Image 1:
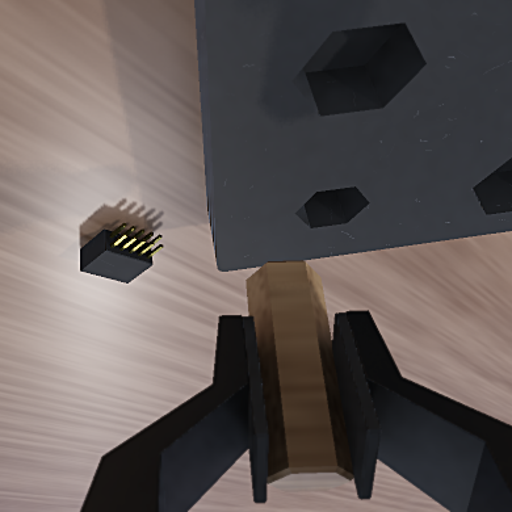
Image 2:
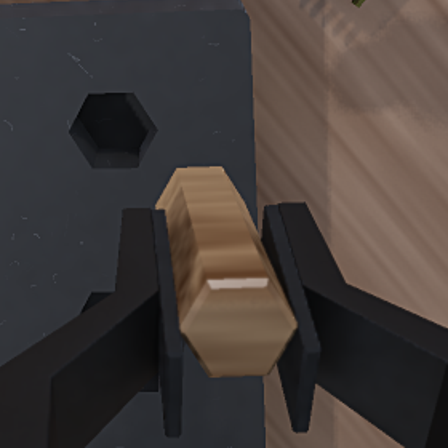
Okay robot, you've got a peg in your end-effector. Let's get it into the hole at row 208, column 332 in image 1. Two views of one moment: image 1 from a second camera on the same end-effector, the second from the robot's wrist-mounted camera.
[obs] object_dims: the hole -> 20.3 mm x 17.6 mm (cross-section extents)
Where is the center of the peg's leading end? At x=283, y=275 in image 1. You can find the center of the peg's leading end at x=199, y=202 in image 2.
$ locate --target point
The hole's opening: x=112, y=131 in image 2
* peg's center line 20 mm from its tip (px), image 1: x=293, y=360
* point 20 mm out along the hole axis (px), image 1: x=354, y=276
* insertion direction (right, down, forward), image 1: [-0.13, -0.74, 0.66]
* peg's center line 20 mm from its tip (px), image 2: x=214, y=252
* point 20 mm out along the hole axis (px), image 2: x=104, y=163
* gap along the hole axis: 21 mm
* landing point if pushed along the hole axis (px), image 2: x=196, y=163
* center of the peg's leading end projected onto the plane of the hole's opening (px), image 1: x=264, y=200
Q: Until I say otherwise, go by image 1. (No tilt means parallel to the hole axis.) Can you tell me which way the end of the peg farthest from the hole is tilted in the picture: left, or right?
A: Left
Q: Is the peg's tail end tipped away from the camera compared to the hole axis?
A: no
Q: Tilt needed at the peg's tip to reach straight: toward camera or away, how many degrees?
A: Toward, 3°
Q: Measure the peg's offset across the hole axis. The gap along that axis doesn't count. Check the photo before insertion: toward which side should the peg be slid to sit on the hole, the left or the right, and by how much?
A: The right, 16 mm
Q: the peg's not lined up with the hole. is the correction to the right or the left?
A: to the right
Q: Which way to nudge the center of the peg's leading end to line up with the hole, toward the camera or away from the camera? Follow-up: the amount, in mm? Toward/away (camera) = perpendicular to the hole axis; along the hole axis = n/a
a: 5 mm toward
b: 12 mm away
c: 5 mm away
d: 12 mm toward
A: b
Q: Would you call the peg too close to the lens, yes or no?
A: Yes
